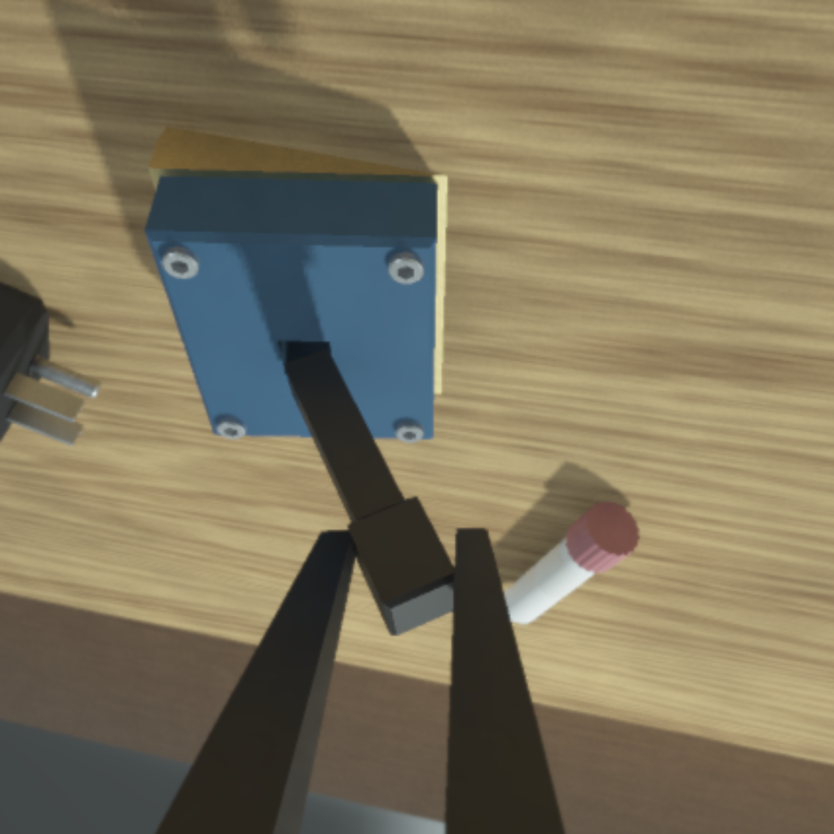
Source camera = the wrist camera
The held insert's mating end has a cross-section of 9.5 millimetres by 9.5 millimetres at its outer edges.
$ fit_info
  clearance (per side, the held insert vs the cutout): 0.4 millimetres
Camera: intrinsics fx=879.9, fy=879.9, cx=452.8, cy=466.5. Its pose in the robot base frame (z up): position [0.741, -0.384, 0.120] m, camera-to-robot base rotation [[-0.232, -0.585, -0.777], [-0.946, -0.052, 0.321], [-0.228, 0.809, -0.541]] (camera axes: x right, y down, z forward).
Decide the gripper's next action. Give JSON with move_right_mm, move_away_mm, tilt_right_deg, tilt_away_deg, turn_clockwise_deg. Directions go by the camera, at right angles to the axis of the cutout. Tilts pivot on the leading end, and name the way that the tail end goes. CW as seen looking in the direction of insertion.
{"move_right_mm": -0.9, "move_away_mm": 0.1, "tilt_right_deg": -24, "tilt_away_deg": 7, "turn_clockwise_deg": 4}
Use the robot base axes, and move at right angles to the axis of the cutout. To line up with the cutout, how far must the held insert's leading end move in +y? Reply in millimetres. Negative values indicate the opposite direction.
0.8
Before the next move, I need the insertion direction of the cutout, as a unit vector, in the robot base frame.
[0.06, 0.22, -0.97]
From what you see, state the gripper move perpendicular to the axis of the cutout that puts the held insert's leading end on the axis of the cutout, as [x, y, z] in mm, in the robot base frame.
[0.3, 0.8, 0.2]
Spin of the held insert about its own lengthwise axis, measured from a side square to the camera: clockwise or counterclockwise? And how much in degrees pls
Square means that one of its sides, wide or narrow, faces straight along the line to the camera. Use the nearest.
Clockwise, 7.3°
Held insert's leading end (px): (309, 371)
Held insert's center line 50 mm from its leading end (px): (405, 568)
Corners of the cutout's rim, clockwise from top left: (277, 340), (329, 342), (333, 374), (284, 373)
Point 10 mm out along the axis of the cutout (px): (301, 396)
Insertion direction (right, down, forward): [0.00, -0.84, 0.55]
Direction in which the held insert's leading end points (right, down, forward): [-0.42, -0.75, 0.52]
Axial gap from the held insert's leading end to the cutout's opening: 3.4 mm
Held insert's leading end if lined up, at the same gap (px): (304, 371)
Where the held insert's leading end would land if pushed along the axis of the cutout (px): (311, 358)
